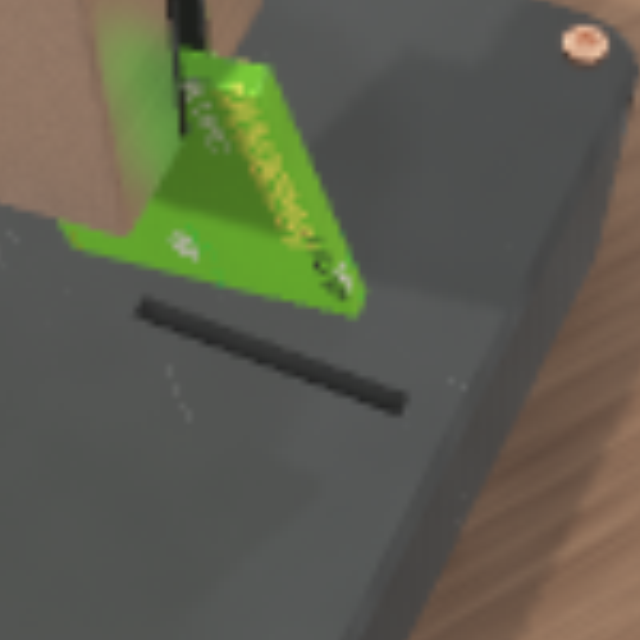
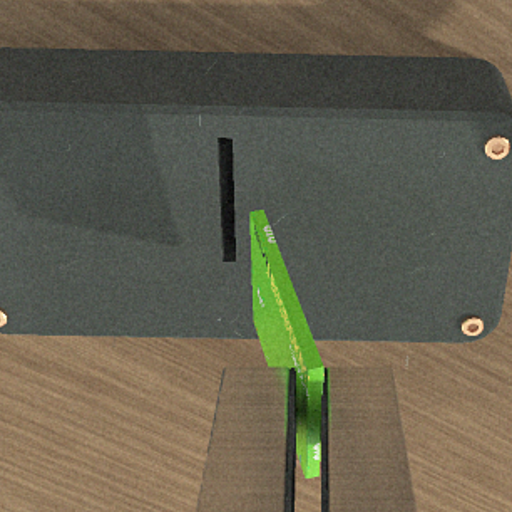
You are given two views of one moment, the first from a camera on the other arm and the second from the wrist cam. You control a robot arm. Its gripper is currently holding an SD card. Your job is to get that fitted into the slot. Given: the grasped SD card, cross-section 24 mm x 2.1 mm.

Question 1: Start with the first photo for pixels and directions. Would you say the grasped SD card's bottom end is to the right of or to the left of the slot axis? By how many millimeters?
4.4 mm left
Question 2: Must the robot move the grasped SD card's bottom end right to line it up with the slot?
Yes
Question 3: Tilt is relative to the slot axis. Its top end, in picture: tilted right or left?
left
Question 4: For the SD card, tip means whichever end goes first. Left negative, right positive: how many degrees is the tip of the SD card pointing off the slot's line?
15°
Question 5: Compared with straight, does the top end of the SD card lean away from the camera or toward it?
toward
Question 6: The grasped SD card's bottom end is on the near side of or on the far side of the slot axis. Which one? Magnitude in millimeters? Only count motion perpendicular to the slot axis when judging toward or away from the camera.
4.7 mm to the near side
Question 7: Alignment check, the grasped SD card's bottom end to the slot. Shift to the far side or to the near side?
Far side
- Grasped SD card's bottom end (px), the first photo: (218, 271)
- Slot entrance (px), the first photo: (269, 355)
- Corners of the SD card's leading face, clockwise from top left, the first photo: (85, 225), (367, 294), (357, 319), (75, 249)
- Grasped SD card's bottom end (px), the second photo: (257, 267)
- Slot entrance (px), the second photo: (227, 202)
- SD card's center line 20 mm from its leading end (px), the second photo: (291, 361)
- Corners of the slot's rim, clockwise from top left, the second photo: (217, 137), (232, 138), (236, 262), (222, 261)
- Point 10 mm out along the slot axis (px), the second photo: (222, 233)
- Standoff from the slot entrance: 16.2 mm
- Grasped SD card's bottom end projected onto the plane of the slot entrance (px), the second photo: (262, 214)
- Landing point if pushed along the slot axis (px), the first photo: (214, 399)
